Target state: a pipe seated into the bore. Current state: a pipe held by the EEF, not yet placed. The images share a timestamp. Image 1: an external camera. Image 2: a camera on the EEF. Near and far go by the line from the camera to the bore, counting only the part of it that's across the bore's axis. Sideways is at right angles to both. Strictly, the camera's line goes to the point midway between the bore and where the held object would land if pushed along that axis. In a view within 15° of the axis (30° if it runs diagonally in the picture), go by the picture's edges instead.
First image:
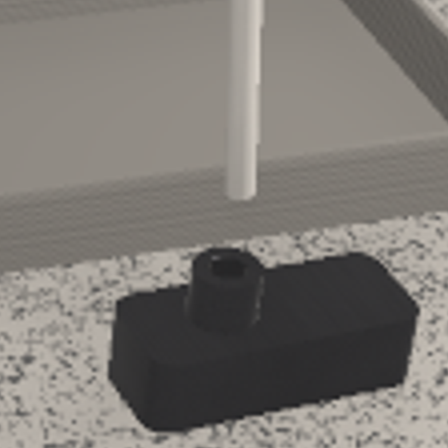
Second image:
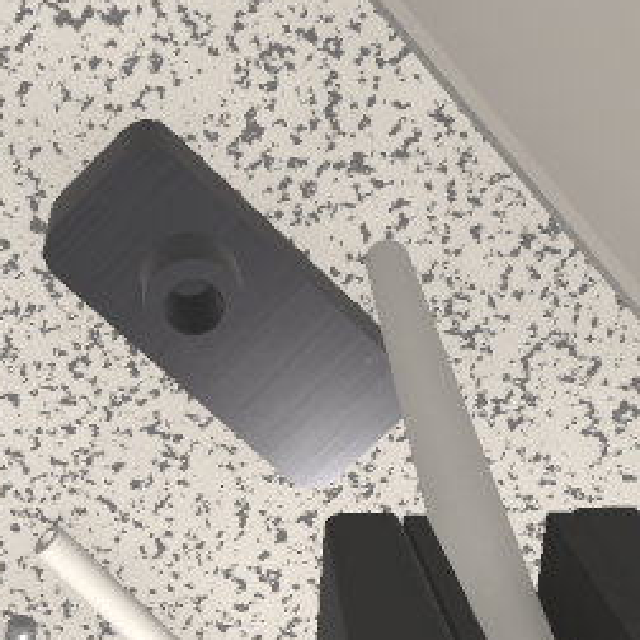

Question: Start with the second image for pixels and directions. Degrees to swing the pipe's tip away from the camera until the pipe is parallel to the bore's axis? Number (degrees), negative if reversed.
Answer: -6
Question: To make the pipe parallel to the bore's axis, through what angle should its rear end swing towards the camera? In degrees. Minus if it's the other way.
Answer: -6
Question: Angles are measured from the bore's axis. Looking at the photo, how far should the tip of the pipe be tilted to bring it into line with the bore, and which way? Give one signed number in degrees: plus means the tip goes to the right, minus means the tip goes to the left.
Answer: -5°
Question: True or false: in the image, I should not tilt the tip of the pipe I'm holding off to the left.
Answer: False
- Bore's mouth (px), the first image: (228,266)
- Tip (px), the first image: (240,191)
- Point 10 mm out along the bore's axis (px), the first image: (232,232)
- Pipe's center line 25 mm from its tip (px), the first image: (242,109)
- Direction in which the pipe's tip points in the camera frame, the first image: [0.07, 0.72, 0.69]
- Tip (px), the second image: (387,260)
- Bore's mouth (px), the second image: (194,307)
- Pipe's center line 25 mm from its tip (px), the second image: (402,308)
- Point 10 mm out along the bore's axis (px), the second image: (197,331)
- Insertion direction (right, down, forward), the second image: [-0.04, -0.28, 0.96]
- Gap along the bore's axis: 0.7 mm
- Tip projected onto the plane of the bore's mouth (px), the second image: (386,259)
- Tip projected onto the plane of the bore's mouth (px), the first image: (240,193)
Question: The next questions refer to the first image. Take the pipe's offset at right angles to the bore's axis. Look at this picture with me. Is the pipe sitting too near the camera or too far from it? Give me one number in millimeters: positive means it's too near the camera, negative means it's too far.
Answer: -33.2 mm
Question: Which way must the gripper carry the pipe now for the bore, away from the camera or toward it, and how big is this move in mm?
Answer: Toward the camera, 33.2 mm.
